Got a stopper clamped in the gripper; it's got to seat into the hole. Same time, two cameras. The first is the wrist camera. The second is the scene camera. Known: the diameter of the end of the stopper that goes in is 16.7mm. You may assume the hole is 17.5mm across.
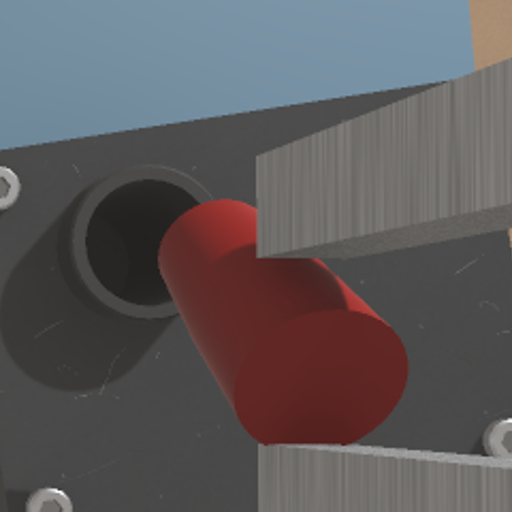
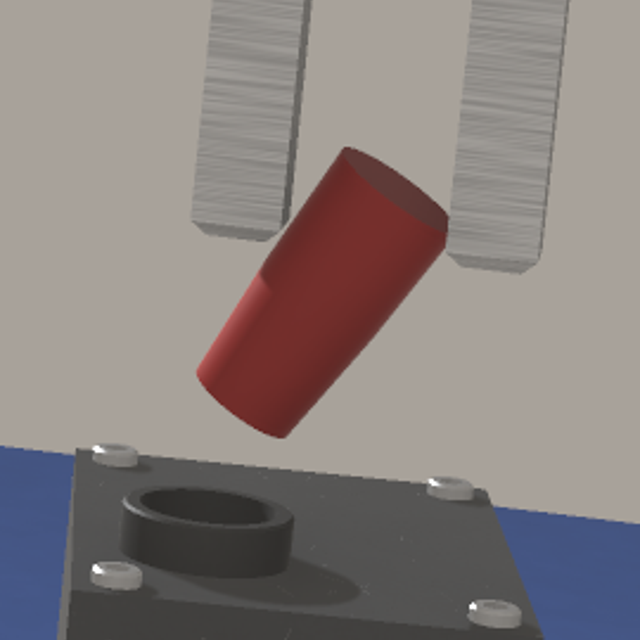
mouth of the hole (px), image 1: (149, 242)
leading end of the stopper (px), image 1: (215, 250)
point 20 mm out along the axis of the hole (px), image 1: (207, 225)
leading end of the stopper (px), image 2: (241, 402)
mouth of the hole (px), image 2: (208, 506)
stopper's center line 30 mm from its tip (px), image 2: (380, 216)
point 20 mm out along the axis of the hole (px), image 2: (224, 351)
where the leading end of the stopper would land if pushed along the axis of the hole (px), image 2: (231, 502)
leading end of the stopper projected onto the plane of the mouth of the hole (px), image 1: (176, 260)

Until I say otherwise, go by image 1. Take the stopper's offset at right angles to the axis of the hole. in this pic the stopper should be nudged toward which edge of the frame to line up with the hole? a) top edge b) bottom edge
a

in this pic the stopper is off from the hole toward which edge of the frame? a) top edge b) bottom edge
b

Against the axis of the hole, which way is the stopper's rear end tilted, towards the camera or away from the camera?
towards

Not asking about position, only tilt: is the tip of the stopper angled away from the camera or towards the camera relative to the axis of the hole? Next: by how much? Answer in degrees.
away, 10 degrees

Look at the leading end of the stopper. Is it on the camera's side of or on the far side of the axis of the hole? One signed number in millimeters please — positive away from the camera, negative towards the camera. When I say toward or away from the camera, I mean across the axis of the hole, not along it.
+3.0

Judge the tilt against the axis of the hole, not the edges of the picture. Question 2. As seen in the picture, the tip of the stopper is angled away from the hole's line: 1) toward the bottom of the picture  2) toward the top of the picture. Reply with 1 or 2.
2

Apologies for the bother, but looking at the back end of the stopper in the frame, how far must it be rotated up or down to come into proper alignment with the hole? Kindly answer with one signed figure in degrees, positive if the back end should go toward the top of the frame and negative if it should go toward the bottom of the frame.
+28°
